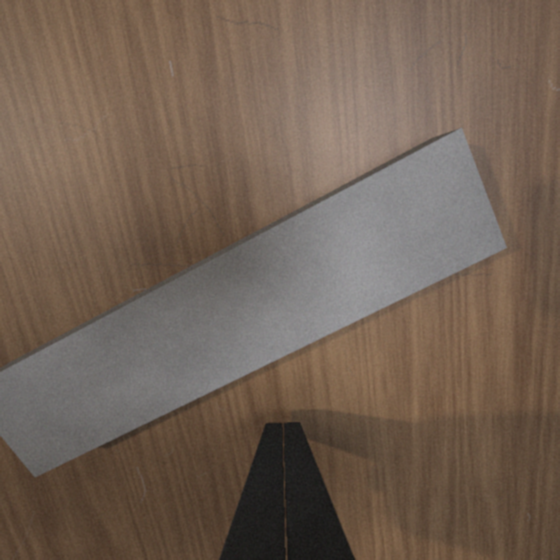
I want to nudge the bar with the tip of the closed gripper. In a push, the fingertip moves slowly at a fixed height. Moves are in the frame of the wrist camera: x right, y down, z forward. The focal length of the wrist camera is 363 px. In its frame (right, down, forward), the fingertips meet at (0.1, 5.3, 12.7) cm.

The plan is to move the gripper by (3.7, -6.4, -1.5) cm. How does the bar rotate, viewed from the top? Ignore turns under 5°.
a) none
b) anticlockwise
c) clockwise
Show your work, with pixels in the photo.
The push goes from (283, 432) to (403, 246).
In the photo, it goes mostly up.
The center of mass is at (227, 312).
The push's line passes right of the center of mass.
Pushing up, right of the center of mass, turns it counterclockwise.
Answer: b

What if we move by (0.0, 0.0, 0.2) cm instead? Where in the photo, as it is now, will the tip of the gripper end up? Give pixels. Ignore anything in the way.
(283, 430)

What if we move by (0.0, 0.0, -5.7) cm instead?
(285, 555)
